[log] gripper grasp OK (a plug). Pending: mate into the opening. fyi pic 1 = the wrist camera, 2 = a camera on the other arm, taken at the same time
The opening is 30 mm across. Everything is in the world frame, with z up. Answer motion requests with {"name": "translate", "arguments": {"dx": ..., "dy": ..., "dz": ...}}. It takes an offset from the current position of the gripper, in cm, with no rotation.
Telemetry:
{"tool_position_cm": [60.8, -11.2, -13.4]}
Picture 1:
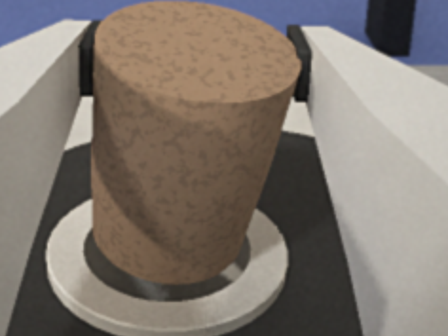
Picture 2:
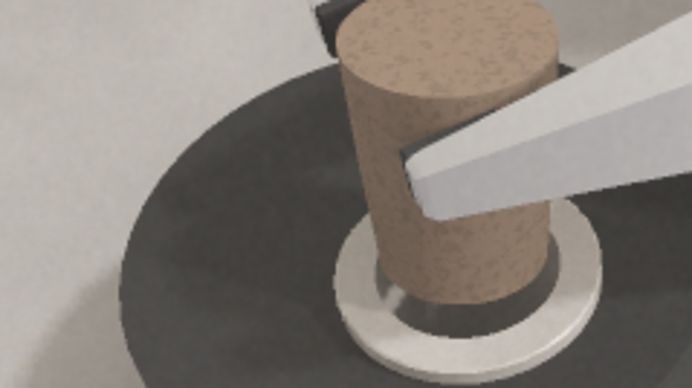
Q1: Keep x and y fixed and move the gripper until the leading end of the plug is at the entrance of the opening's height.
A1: {"name": "translate", "arguments": {"dx": 0.0, "dy": 0.0, "dz": -0.4}}
